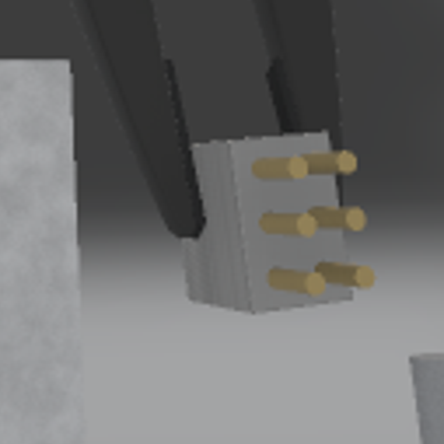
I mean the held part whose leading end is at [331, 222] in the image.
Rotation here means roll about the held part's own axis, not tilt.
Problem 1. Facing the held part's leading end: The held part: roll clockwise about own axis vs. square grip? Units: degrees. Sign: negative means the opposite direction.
-4

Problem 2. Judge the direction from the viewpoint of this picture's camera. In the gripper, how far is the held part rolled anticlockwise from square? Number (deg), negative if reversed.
4
